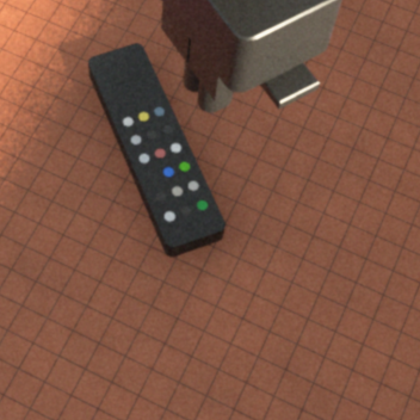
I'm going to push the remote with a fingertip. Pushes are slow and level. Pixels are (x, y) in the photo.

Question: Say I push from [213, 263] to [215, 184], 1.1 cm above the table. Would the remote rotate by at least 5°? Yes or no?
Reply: Yes
